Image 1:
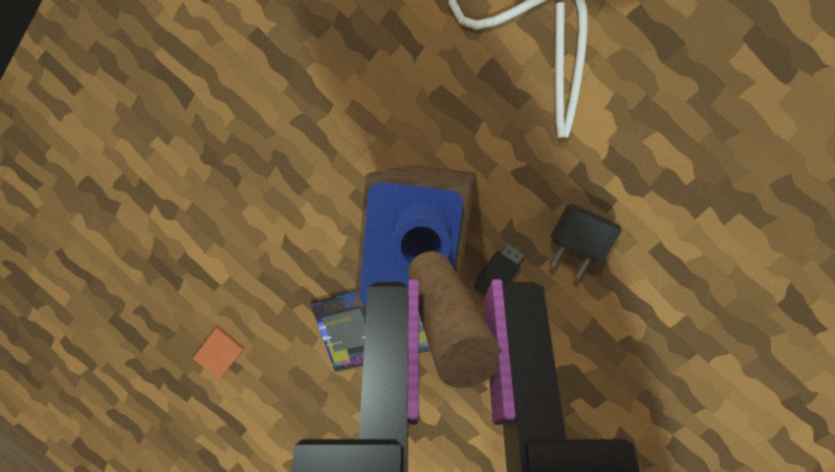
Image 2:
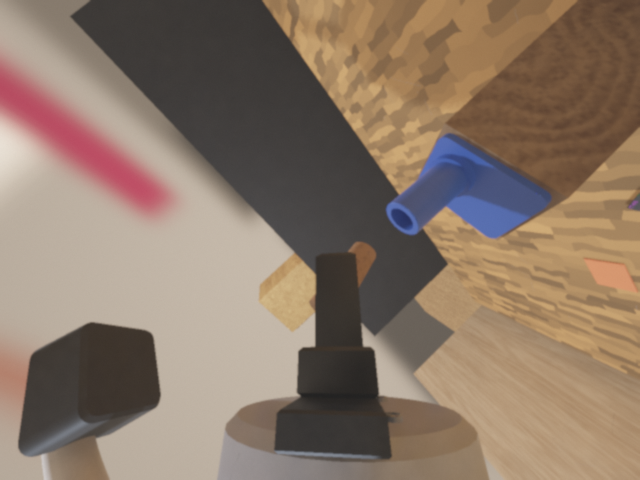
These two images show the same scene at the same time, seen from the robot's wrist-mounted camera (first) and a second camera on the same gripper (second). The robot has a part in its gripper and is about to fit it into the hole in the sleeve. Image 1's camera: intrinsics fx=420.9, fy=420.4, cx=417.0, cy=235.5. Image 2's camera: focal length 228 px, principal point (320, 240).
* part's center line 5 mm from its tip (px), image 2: (359, 258)
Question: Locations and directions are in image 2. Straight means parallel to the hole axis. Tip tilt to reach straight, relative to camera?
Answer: 16.8° toward the camera.
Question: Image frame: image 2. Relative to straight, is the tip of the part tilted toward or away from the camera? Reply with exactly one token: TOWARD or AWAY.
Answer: AWAY
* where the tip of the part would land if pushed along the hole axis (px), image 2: (402, 217)
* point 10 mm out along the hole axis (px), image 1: (421, 254)
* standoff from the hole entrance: 25.9 mm
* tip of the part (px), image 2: (364, 251)
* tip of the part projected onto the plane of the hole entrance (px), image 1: (427, 247)
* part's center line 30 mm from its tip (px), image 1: (463, 347)
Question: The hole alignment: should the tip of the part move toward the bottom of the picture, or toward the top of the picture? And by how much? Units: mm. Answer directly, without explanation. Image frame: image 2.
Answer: down, 0.4 mm
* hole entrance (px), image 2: (401, 219)
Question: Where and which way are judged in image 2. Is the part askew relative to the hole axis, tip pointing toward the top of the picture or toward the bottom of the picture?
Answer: up
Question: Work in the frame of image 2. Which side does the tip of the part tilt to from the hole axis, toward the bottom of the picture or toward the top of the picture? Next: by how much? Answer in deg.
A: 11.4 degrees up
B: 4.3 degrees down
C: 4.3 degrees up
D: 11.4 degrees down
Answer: A
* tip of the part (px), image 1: (429, 270)
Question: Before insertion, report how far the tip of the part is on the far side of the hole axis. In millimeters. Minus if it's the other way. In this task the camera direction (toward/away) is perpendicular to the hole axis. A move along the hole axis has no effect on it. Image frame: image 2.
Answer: -1.9
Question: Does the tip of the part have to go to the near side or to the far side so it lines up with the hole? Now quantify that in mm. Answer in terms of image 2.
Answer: far side, 1.9 mm
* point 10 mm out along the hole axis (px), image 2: (387, 231)
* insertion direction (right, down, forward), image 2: [0.75, -0.62, 0.21]
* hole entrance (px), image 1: (421, 246)
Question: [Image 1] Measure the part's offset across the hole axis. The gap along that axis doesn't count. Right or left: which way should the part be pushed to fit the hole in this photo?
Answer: It should be pushed to the left.
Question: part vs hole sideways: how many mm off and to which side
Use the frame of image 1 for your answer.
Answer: 1.9 mm, right
